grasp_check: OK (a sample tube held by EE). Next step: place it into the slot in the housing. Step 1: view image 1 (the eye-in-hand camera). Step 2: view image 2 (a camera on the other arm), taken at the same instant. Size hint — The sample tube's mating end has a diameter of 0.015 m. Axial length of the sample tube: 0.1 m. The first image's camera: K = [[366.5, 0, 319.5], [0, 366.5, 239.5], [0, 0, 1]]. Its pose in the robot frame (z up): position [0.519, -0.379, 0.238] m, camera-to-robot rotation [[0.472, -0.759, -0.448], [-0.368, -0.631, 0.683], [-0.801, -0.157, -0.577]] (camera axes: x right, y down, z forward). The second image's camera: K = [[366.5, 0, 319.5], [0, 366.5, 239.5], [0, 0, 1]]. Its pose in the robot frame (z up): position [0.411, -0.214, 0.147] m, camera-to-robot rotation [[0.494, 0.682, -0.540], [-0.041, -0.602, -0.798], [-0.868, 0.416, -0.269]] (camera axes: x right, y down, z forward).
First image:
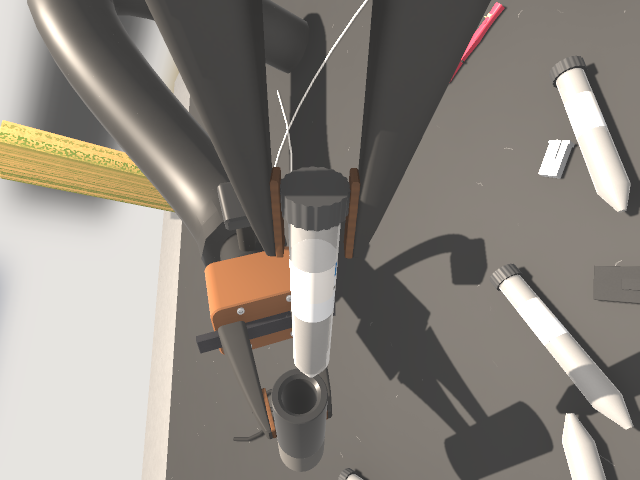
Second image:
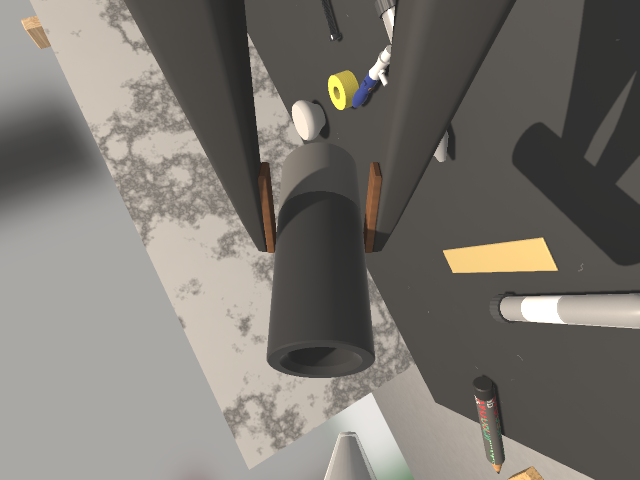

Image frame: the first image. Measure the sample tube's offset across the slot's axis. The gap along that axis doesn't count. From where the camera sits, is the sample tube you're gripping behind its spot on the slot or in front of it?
Behind
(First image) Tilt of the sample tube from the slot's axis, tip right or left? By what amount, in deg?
0°
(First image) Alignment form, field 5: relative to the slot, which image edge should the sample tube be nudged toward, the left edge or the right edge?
Left edge
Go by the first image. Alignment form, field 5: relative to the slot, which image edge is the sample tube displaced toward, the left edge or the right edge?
Right edge
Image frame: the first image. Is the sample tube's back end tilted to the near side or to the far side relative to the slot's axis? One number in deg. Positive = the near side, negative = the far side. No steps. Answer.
0
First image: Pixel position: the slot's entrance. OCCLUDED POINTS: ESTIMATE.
(299, 394)
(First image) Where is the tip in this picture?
(311, 373)
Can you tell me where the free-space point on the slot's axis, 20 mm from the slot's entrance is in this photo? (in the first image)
(298, 373)
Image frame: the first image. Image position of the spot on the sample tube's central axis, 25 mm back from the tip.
(311, 342)
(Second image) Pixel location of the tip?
(347, 433)
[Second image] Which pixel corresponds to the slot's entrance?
(320, 362)
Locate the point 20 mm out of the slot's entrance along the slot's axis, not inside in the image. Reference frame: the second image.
(321, 456)
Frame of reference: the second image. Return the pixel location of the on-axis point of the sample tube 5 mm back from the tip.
(349, 459)
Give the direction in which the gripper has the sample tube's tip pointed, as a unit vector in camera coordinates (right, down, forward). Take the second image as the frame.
[-0.01, -0.80, 0.60]
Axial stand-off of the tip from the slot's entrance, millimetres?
15.7 mm
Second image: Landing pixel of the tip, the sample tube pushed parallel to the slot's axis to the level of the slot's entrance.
(344, 361)
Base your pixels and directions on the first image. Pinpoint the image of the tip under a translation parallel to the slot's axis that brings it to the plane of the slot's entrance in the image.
(311, 389)
